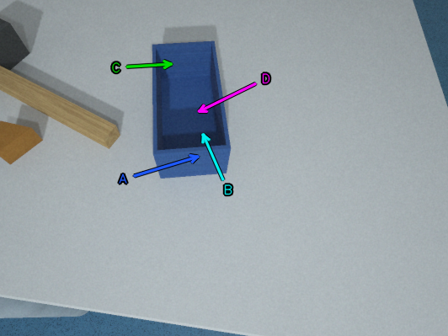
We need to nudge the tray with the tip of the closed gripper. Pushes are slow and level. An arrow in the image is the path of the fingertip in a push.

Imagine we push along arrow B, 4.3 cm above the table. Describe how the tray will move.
It slides along with almost no turn.
